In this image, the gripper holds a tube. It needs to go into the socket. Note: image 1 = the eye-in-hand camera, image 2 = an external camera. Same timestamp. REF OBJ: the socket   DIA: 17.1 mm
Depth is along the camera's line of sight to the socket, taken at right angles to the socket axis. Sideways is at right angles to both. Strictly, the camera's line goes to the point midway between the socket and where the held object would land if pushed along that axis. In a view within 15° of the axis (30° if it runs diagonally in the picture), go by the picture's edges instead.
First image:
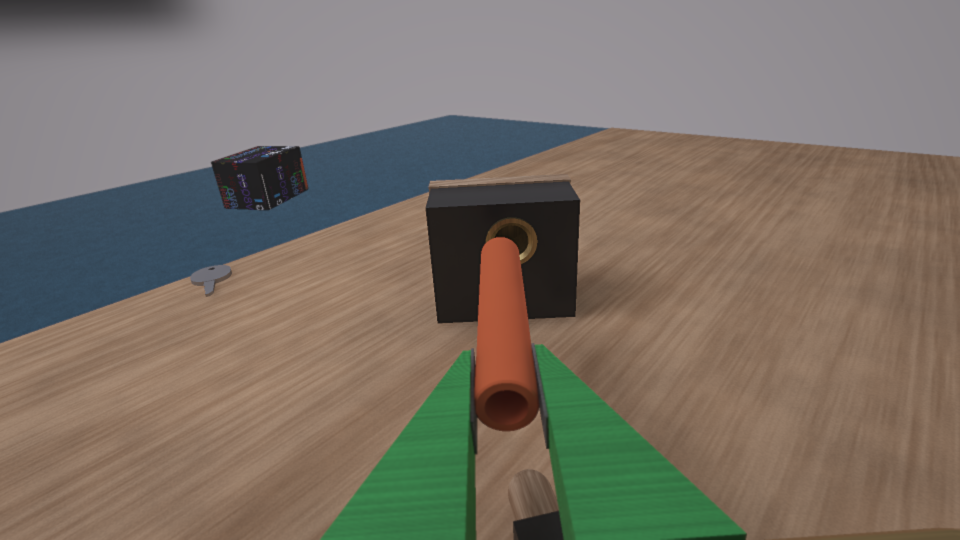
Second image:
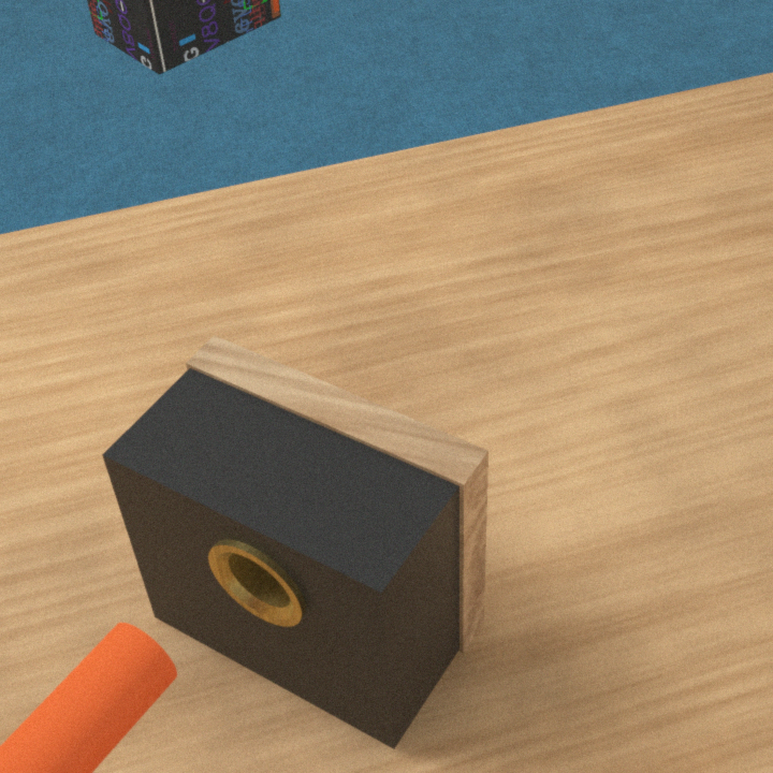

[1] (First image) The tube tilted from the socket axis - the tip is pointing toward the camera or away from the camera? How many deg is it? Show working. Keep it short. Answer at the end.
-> If it were straight, the tube would be seen about 25° from end-on
It's seen about 23° from end-on
Its back end leans 25 - 23 = 2° toward the camera, so its tip points away from the camera
Final answer: 2° away
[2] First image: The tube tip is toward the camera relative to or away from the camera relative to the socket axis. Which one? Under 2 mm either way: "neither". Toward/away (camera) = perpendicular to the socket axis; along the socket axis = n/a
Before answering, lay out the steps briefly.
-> The first image: tip at [500, 255], socket at [511, 242]
The second image: tip at [146, 651], socket at [254, 586]
Let g be the gap along the axis, d the offset away from the first image's camera, and s the offset to the right in the first image
s ≈ -6.0 mm
In the first image it looks 4.3 mm out along the axis: 0.4 g + 0.92 d + 0.03 s = 4.3
In the second image it looks 24.1 mm out along the axis: 0.91 g + 0.34 d - 0.22 s = 24.1
Solving: g = 27.7 mm, d = -7.2 mm
Final answer: toward
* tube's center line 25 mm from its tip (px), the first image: [501, 280]
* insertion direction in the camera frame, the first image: [-0.01, -0.44, 0.90]
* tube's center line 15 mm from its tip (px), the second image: [95, 706]
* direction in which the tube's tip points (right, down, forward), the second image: [0.55, -0.60, 0.58]
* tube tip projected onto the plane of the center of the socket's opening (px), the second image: [226, 557]
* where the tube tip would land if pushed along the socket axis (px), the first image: [497, 231]
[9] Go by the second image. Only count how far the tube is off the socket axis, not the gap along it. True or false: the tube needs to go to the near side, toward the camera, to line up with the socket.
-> False
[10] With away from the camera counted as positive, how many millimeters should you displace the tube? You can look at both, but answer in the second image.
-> 2.4 mm
